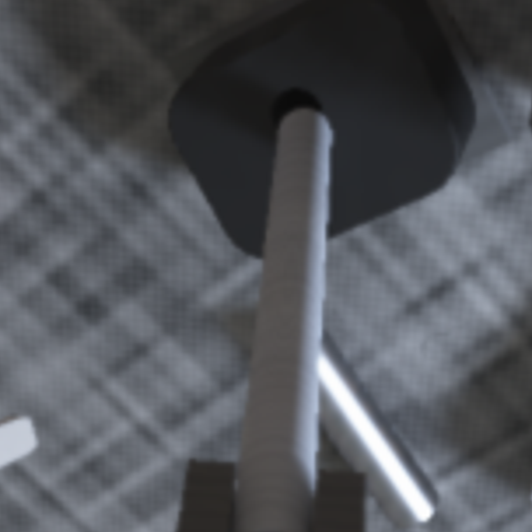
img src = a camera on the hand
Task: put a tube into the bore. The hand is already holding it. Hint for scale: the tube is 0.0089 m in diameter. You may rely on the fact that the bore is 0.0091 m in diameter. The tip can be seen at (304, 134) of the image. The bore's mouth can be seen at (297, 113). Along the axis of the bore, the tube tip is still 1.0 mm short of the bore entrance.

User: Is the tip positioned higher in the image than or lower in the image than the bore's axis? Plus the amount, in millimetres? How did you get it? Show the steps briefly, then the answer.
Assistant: Tip at (304, 134), bore at (297, 113)
Gap along the axis ≈ 1.0 mm
Pushed straight in, it lands at (305, 132)
Its miss has a component of 17.2 px down in the image
Scale that way ≈ 5.64 px/mm
Offset = 17.2 / 5.64 = 3.0 mm
Answer: 3.0 mm lower
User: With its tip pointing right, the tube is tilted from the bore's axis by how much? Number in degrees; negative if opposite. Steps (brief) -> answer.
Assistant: Tip at (304, 134)
50 mm back along its center line: (294, 248)
If it were straight, that would be at (227, 249)
The difference has a component of 66.0 px right
At about 6.59 px/mm, that's 66.0 / 6.59 = 10.0 mm
Its rear end leans asin(10.0 / 50) = 12° that way, so its tip points left
Answer: -12
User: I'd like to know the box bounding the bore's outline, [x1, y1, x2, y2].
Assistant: [271, 87, 322, 139]
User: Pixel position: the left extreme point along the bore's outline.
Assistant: (271, 111)
